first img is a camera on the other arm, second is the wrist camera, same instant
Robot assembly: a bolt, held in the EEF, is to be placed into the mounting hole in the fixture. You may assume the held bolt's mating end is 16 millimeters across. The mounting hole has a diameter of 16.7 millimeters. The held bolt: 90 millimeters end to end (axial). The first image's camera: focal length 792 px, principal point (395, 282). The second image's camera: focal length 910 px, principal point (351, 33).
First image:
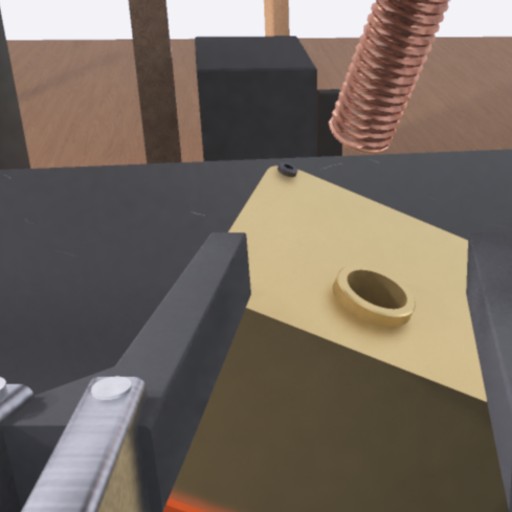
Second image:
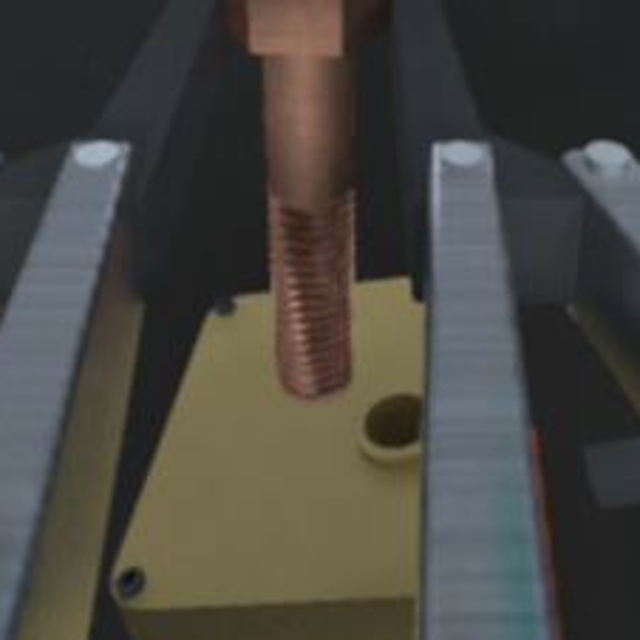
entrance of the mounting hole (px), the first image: (377, 288)
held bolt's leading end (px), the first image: (359, 134)
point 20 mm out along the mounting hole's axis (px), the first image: (408, 223)
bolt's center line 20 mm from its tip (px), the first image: (386, 64)
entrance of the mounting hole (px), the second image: (398, 420)
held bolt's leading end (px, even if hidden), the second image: (314, 376)
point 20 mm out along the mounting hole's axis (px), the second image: (380, 353)
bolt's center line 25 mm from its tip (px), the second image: (312, 276)
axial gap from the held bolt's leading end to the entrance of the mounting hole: 33 mm
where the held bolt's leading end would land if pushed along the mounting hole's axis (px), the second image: (349, 492)
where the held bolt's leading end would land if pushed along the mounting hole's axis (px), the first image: (313, 244)
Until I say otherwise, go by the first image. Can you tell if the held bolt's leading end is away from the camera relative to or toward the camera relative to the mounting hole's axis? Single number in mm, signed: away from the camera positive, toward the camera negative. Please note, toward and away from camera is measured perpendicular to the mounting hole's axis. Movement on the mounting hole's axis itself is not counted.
8
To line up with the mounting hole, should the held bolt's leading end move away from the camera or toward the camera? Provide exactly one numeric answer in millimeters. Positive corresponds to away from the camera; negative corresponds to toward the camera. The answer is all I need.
-8
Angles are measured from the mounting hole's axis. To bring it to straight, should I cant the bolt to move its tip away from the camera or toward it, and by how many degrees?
Tip toward the camera, 12°
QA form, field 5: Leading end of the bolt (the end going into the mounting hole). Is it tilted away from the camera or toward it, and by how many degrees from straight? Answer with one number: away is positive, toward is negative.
12°
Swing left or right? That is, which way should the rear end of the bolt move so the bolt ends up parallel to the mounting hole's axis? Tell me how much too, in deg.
0 degrees
